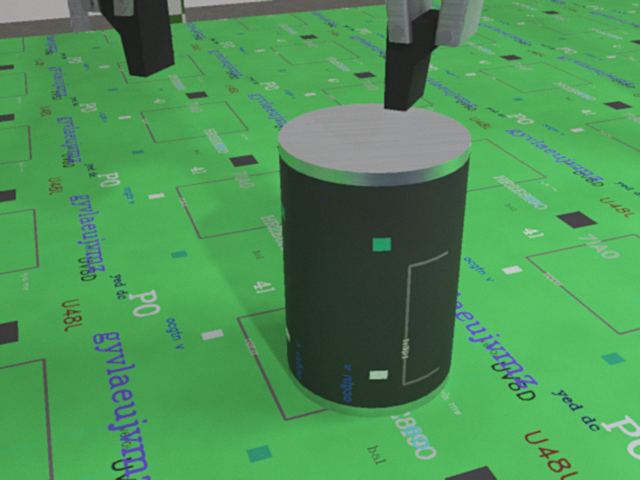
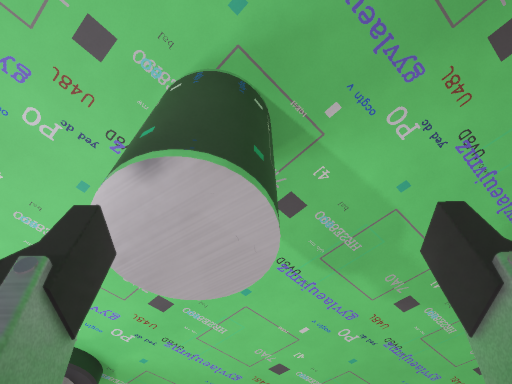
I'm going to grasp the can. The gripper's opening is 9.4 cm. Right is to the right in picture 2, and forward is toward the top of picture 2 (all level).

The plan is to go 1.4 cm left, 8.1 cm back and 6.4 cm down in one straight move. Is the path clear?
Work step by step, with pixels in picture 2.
Path of the gripper's tip: (267, 229) to (238, 263)
Height above the table: 13.3 cm to 7.0 cm
After 3.8 cm, a finger hits the can at (121, 265).
Answer: No.
